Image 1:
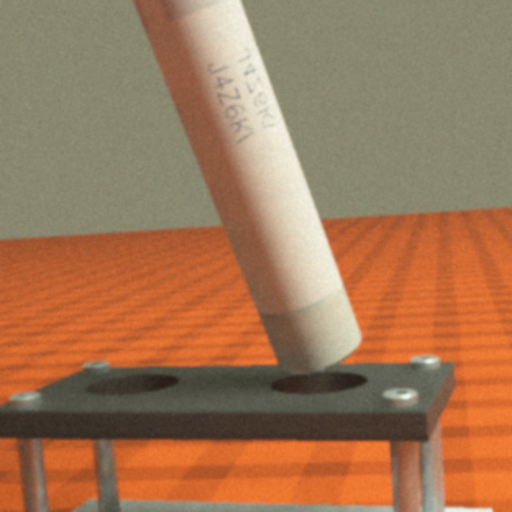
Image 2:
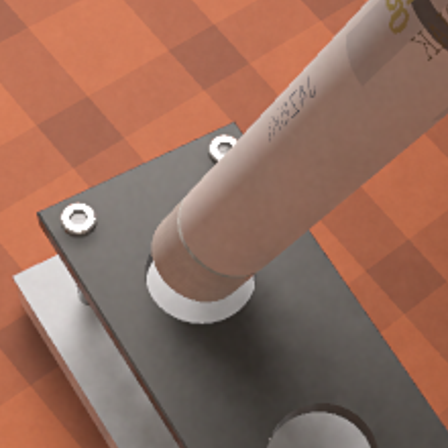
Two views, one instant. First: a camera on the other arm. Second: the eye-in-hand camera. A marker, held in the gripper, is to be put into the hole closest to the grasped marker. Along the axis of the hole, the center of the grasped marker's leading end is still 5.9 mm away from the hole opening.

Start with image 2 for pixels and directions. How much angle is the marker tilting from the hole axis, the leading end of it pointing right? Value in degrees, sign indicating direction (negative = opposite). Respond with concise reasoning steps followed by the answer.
Leading end at (197, 257)
50 mm back along its center line: (329, 133)
If it were straight, that would be at (205, 111)
The difference has a component of 126.1 px right
At about 7.07 px/mm, that's 126.1 / 7.07 = 17.8 mm
Its upper end leans asin(17.8 / 50) = 21° that way, so its leading end points left
Final answer: -21
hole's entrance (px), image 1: (318, 382)
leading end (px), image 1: (321, 353)
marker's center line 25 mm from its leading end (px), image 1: (279, 243)
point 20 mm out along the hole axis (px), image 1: (311, 284)
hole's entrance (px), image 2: (201, 272)
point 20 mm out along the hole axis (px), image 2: (204, 225)
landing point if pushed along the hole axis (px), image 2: (196, 270)
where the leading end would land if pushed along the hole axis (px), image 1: (323, 381)
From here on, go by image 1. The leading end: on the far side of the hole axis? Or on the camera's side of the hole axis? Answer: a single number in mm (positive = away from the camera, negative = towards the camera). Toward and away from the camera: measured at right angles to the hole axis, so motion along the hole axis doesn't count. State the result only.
+0.3
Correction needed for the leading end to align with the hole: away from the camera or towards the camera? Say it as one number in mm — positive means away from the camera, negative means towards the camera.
-0.3
